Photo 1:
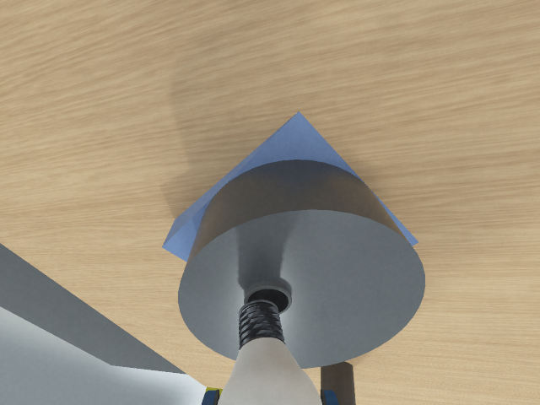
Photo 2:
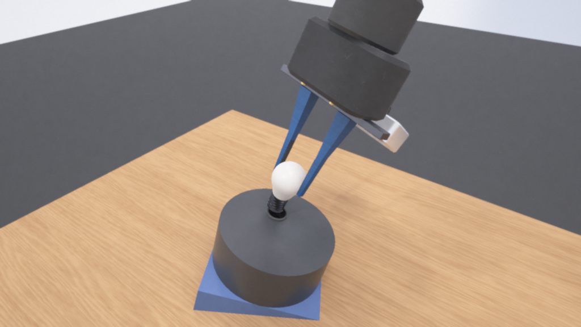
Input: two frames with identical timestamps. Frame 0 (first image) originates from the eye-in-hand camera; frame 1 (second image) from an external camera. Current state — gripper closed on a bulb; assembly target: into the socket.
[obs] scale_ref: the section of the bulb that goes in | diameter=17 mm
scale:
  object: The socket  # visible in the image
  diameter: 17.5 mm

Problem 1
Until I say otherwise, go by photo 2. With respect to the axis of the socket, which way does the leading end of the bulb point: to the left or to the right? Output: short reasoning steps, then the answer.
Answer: Leading end at (275, 206)
50 mm back along its center line: (294, 167)
If it were straight, that would be at (287, 164)
The difference has a component of 7.3 px to the right
At about 1.14 px/mm, that's 7.3 / 1.14 = 6.4 mm
Its rear end leans asin(6.4 / 50) = 7° that way, so its leading end points to the left
Final answer: left
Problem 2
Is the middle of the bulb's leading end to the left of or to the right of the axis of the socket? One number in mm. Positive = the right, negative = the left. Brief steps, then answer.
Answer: Leading end at (275, 206), socket at (277, 211)
Gap along the axis ≈ 3.9 mm
Pushed straight in, it lands at (274, 209)
Its miss has a component of 3.7 px to the left
Scale that way ≈ 1.05 px/mm
Offset = 3.7 / 1.05 = 3.5 mm
Final answer: -3.5
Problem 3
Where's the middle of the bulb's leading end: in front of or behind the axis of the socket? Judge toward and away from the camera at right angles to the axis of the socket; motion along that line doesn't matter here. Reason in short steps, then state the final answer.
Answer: Photo 2: leading end at (275, 206), socket at (277, 211)
Photo 1: leading end at (258, 312), socket at (268, 302)
Let g be the gap along the axis, d the offset away from photo 2's camera, and s the offset to the right in photo 2
s ≈ -3.5 mm
In photo 2 it looks 4.3 mm out along the axis: 0.75 g + 0.66 d = 4.3
In photo 1 it looks 3.6 mm out along the axis: 0.8 g - 0.45 d - 0.39 s = 3.6
Solving: g = 3.9 mm, d = 2.0 mm
Final answer: behind
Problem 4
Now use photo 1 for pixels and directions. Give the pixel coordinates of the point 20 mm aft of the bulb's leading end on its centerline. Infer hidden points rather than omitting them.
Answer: (263, 361)
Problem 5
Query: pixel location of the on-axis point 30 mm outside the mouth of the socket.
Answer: (269, 382)
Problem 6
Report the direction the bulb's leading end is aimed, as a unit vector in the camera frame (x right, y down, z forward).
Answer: [-0.13, -0.46, 0.88]
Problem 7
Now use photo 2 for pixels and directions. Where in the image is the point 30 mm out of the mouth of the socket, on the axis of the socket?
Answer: (284, 187)
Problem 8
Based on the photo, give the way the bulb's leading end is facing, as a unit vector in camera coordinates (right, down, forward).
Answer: [-0.36, 0.74, 0.56]
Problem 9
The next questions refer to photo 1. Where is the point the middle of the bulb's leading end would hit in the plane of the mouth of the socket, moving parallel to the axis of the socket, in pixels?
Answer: (258, 304)
